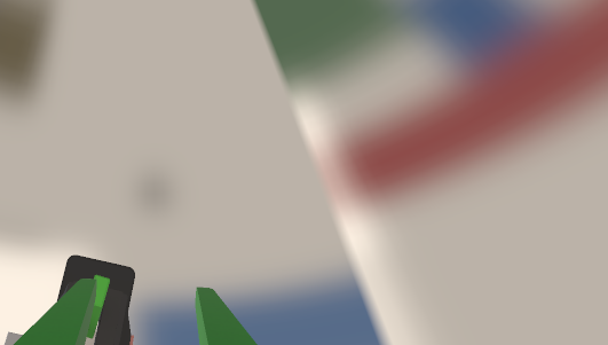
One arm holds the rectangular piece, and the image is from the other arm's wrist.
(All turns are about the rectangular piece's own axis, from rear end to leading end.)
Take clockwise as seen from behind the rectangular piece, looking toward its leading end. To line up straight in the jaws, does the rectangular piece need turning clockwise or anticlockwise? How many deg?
4° clockwise
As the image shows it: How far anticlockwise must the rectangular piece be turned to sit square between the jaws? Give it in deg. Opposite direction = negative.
4
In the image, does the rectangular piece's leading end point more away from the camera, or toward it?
toward
